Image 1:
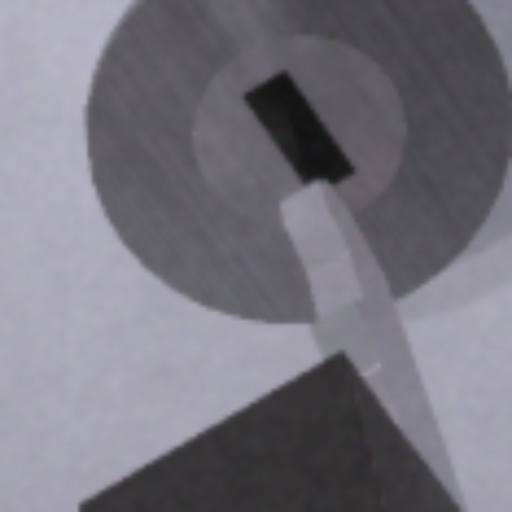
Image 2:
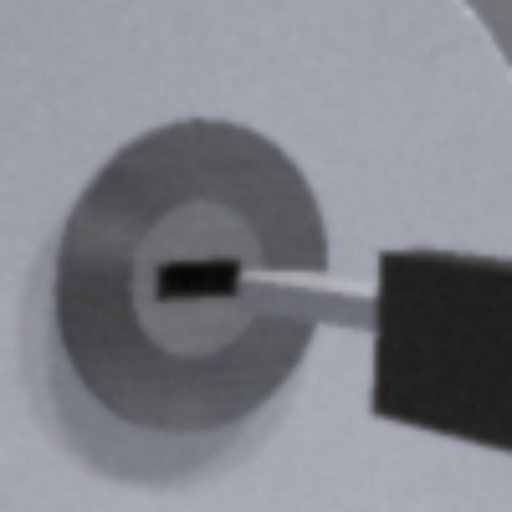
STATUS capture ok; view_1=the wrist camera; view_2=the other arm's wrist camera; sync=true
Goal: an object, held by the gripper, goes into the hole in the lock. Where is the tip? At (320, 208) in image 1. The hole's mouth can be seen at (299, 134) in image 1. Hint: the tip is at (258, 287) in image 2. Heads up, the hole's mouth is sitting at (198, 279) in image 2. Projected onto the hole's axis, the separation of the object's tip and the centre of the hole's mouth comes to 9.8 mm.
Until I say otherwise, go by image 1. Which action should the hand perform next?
It's lined up and straight, so slide it straight in.
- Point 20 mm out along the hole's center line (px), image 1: (352, 301)
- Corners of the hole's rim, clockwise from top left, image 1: (240, 95), (285, 68), (357, 172), (313, 198)
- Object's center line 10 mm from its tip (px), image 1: (348, 300)
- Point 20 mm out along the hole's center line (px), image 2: (326, 300)
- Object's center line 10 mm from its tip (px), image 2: (326, 297)
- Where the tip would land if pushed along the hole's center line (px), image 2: (198, 277)
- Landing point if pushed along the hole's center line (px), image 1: (296, 135)
